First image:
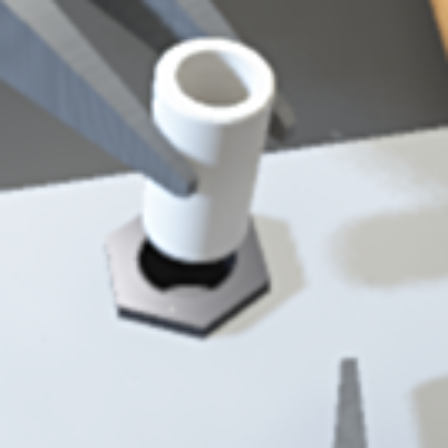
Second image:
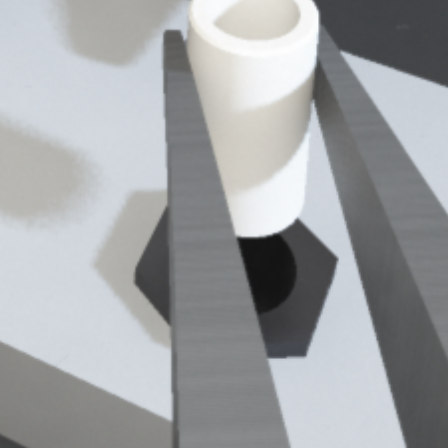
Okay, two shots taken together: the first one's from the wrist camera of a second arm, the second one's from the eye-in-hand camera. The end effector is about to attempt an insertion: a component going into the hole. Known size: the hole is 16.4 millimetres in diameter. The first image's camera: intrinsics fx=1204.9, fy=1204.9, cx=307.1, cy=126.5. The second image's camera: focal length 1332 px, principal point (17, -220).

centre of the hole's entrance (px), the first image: (186, 257)
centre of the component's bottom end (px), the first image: (196, 218)
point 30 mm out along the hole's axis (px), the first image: (183, 125)
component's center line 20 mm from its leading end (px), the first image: (208, 131)
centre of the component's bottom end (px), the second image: (243, 190)
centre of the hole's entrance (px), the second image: (237, 263)
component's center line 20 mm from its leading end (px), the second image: (249, 77)
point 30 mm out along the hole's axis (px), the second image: (260, 116)
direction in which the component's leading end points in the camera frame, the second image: [0.04, 0.88, 0.48]
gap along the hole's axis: 12.0 mm
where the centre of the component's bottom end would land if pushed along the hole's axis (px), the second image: (234, 246)
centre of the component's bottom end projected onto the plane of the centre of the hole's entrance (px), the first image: (197, 268)

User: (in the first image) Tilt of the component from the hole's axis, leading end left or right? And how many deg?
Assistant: 6° left

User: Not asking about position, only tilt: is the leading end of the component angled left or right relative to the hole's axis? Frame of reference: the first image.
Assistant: left

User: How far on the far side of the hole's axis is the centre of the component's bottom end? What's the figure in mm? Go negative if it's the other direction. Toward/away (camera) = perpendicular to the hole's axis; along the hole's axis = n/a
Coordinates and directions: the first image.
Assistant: -2.3

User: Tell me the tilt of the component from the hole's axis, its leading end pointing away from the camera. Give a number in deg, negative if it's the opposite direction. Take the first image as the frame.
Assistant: 3

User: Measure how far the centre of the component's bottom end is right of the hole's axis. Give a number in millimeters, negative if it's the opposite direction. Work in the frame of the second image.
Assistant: -0.7
